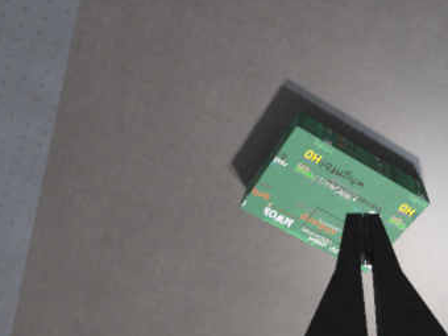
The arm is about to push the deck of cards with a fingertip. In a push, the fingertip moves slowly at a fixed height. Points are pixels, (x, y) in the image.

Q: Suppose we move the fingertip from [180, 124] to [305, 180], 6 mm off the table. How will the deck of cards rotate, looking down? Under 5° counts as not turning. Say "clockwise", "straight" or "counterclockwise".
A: straight
